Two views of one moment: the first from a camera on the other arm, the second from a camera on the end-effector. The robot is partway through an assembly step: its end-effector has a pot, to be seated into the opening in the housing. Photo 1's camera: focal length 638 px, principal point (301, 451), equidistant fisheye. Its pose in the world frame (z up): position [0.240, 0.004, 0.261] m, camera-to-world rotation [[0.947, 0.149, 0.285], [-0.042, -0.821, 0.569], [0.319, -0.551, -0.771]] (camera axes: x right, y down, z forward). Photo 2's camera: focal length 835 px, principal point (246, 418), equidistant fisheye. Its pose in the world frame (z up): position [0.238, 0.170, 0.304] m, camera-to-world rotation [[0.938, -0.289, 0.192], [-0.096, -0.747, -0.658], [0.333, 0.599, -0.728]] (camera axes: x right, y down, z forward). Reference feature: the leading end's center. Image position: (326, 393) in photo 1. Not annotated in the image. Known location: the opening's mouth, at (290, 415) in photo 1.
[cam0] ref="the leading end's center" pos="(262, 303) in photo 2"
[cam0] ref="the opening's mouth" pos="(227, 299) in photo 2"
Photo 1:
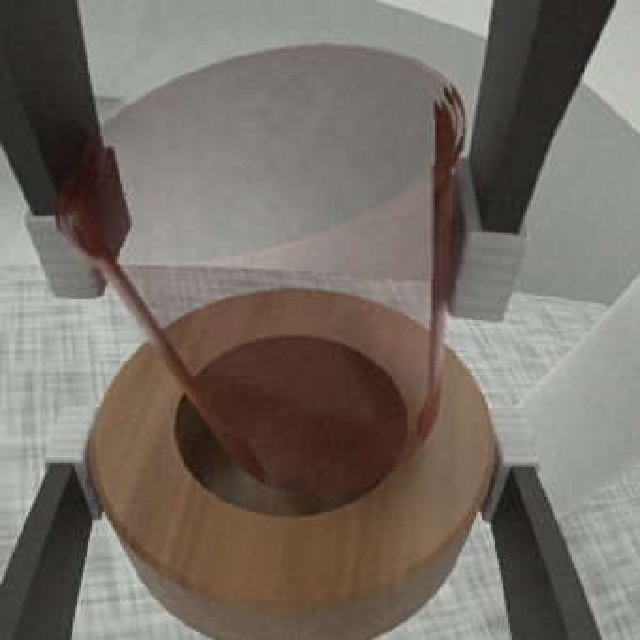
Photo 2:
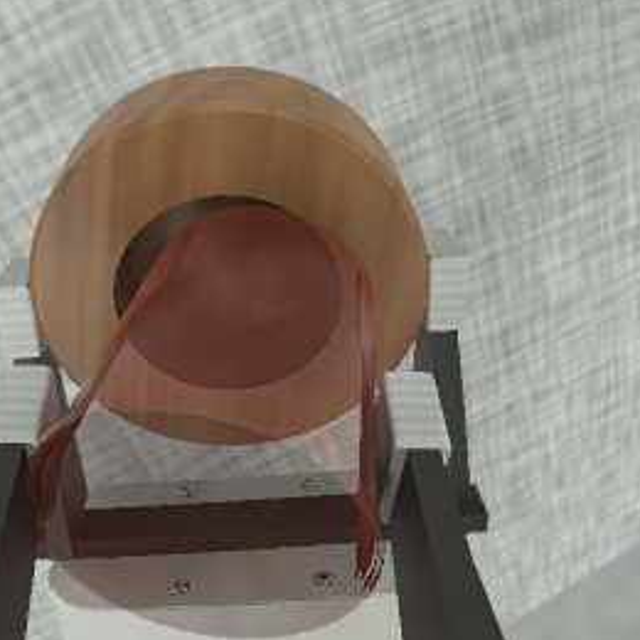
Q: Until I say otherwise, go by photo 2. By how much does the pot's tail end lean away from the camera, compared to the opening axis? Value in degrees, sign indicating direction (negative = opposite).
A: 5
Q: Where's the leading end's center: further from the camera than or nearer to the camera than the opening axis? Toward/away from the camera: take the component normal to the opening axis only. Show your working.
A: Photo 2: leading end at (262, 303), opening at (227, 299)
Photo 1: leading end at (326, 393), opening at (290, 415)
Let g be the gap along the axis, d the offset away from photo 2's camera, and s the offset to the right in photo 2
s ≈ 6.8 mm
In photo 2 it looks 0.6 mm out along the axis: 0.52 g + 0.85 d - 0.03 s = 0.6
In photo 1 it looks 3.9 mm out along the axis: 0.64 g - 0.77 d - 0.06 s = 3.9
Solving: g = 4.5 mm, d = -1.8 mm
Answer: nearer
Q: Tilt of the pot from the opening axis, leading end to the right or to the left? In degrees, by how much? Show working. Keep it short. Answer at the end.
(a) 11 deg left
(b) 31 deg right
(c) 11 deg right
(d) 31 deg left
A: Leading end at (262, 303)
50 mm back along its center line: (208, 501)
If it were straight, that would be at (270, 485)
The difference has a component of 62.4 px to the left
At about 6.76 px/mm, that's 62.4 / 6.76 = 9.2 mm
Its tail end leans asin(9.2 / 50) = 11° that way, so its leading end points to the right
Answer: c
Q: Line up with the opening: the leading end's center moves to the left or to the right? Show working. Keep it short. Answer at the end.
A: Leading end at (262, 303), opening at (227, 299)
Gap along the axis ≈ 4.5 mm
Pushed straight in, it lands at (262, 291)
Its miss has a component of 34.3 px to the right
Scale that way ≈ 5.06 px/mm
Offset = 34.3 / 5.06 = 6.8 mm
Answer: left
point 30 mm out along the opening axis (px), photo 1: (286, 296)
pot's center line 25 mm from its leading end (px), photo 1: (300, 302)
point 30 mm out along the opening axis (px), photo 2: (225, 392)
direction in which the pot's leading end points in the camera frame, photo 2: [0.18, -0.69, 0.70]
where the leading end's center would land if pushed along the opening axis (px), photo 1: (325, 409)
